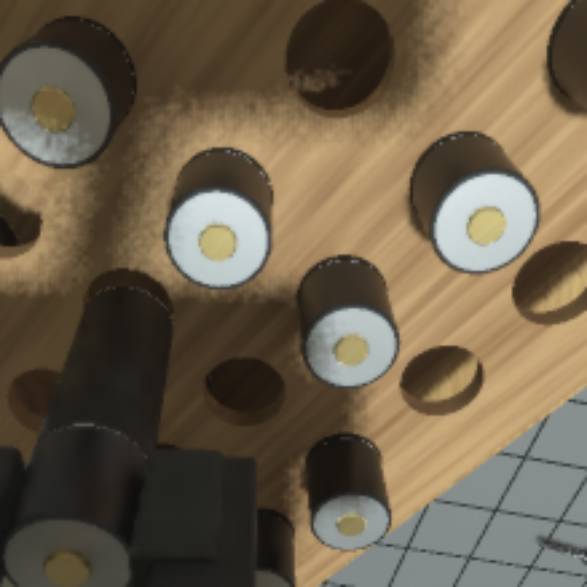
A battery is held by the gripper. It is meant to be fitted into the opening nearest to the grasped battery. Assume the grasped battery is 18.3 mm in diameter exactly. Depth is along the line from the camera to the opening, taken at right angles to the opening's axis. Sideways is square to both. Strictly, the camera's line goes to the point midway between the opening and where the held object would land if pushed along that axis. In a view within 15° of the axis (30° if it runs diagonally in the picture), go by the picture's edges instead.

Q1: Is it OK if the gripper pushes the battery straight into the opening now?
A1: No. Shift the battery 1 mm left. Then slide it straight in.
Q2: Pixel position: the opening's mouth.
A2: (128, 310)
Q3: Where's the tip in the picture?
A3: (127, 327)
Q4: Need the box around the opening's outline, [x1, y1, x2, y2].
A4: [83, 268, 173, 349]
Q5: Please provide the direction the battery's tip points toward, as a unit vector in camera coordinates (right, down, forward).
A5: [-0.04, -0.61, 0.79]
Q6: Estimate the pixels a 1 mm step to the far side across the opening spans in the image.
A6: 4.2
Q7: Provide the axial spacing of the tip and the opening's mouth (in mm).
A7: 7
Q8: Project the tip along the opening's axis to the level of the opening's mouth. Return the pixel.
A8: (132, 311)
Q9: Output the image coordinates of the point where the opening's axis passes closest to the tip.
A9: (123, 325)
